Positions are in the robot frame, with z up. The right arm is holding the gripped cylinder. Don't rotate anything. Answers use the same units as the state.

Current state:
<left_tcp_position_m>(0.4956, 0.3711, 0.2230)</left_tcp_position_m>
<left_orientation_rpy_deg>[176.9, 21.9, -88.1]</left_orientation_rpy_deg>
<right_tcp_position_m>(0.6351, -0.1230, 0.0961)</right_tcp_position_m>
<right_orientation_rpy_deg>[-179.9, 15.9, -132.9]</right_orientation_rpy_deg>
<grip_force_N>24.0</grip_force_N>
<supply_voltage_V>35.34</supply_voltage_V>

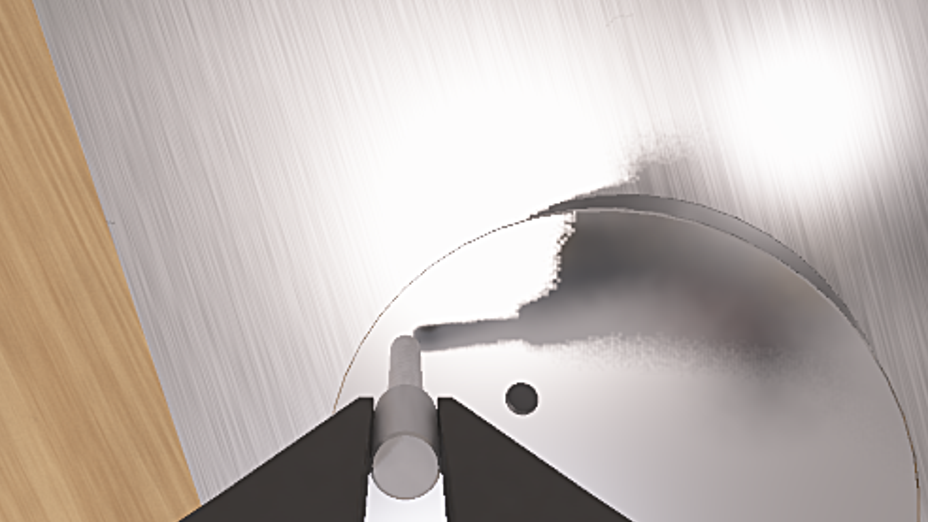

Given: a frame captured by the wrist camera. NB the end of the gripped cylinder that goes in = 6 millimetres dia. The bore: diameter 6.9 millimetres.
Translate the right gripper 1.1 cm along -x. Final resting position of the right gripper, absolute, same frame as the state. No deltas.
(0.6241, -0.1230, 0.0961)

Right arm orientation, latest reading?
[-179.9, 15.9, -132.9]
